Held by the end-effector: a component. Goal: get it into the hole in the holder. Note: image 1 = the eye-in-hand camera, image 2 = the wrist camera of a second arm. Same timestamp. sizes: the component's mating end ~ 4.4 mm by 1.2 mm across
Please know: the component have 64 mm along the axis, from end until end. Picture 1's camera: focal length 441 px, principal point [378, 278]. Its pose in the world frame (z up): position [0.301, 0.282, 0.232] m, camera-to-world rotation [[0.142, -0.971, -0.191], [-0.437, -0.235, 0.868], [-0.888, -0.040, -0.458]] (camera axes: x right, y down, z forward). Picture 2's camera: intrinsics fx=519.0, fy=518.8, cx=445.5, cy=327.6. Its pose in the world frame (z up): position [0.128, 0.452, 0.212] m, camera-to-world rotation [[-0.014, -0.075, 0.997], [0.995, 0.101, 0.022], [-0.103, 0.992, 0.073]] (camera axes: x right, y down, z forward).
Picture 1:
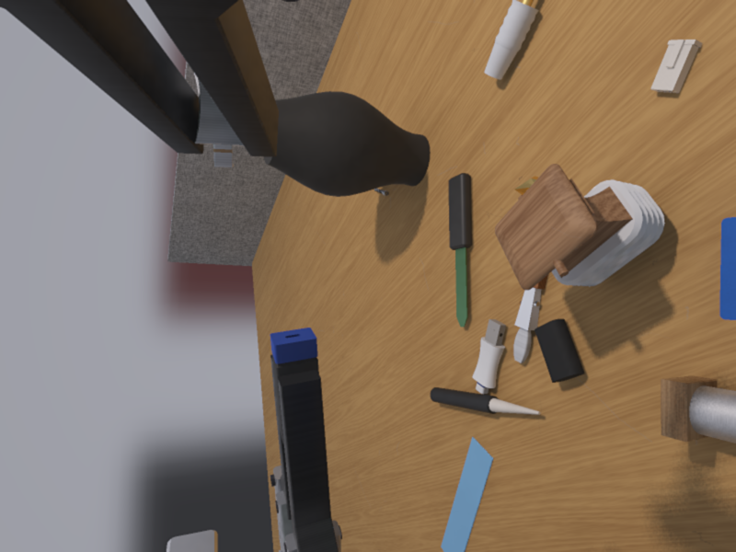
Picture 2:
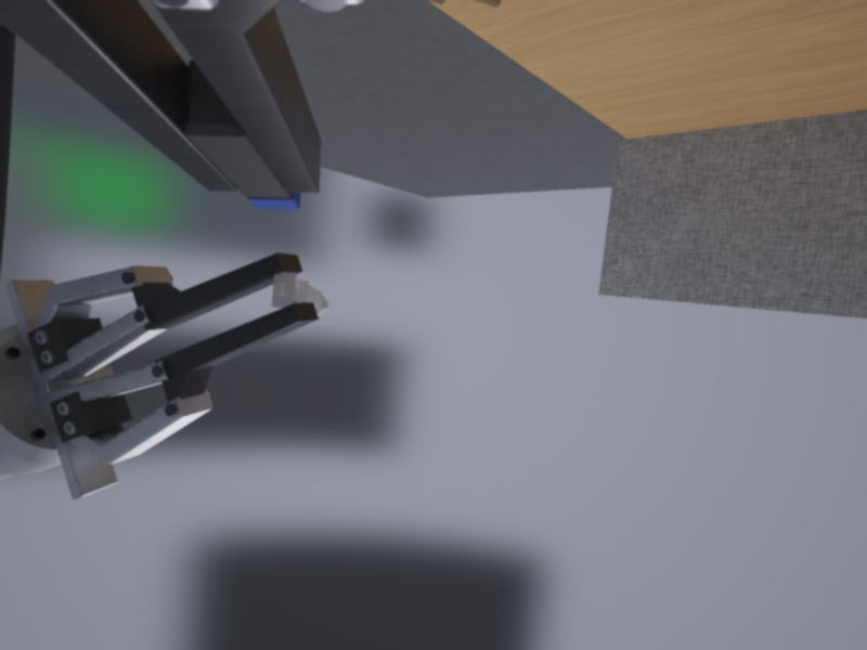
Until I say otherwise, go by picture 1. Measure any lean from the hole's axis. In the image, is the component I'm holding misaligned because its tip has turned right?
No
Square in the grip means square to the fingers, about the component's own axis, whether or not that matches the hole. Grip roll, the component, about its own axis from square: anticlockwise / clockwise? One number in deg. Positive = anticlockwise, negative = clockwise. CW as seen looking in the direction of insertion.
23
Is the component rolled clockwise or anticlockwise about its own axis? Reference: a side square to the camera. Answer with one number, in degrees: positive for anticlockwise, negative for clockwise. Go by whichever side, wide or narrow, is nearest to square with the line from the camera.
6
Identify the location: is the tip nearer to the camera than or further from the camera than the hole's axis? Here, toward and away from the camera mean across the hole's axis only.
Nearer
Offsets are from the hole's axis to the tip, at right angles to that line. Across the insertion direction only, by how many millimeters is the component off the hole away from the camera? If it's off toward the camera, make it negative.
-15.8 mm
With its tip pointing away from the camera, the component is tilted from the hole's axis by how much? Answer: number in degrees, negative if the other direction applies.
0
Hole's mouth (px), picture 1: [293, 335]
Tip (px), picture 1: [223, 167]
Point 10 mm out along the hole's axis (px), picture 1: [290, 306]
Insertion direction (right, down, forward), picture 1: [0.02, 0.96, 0.27]
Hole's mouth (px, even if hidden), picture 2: [279, 181]
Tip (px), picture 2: [279, 288]
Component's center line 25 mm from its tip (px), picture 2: [297, 296]
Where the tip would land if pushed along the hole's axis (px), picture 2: [212, 245]
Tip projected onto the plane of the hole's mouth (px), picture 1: [246, 363]
